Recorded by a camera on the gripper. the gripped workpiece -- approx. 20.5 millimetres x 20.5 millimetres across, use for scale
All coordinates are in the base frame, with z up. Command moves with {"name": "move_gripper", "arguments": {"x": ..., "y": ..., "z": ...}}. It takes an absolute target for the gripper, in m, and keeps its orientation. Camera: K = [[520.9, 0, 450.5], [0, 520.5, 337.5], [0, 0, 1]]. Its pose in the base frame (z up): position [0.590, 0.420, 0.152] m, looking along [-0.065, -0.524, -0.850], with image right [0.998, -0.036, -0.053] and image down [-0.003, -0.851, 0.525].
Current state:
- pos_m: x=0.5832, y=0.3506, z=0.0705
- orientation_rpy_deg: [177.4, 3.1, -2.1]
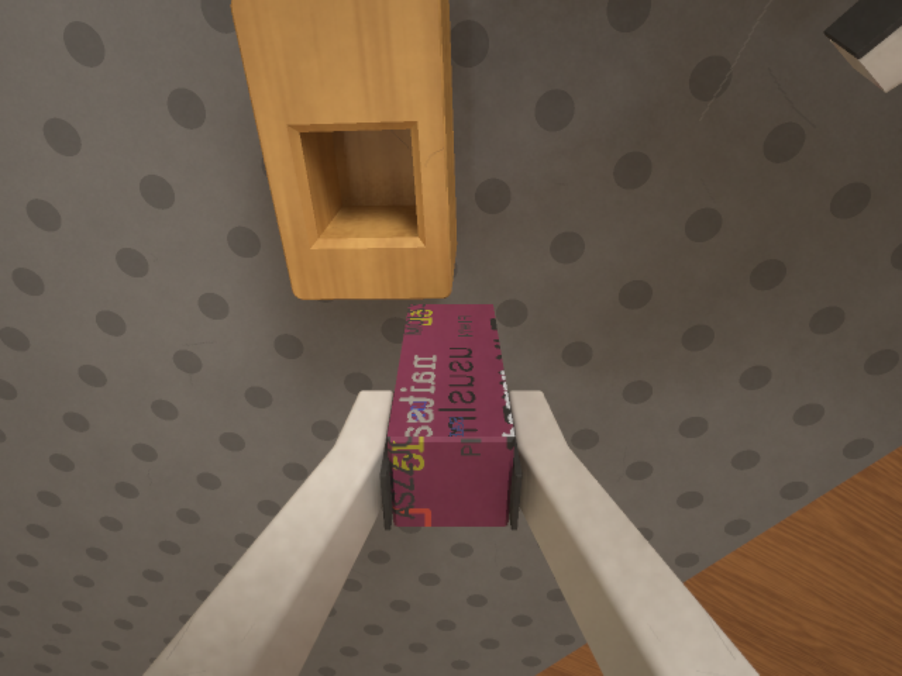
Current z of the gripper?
0.0705

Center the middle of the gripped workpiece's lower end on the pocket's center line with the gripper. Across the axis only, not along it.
{"name": "move_gripper", "arguments": {"x": 0.5628, "y": 0.3867, "z": 0.0705}}
